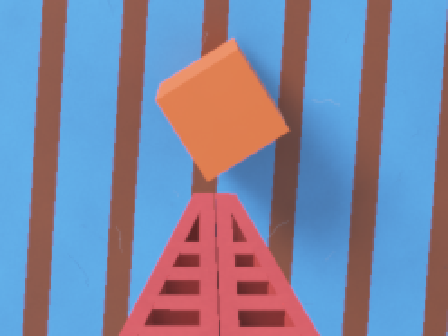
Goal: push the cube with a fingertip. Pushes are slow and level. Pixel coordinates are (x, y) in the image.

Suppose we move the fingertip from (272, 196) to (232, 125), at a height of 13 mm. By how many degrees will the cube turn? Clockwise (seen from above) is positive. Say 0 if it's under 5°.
0
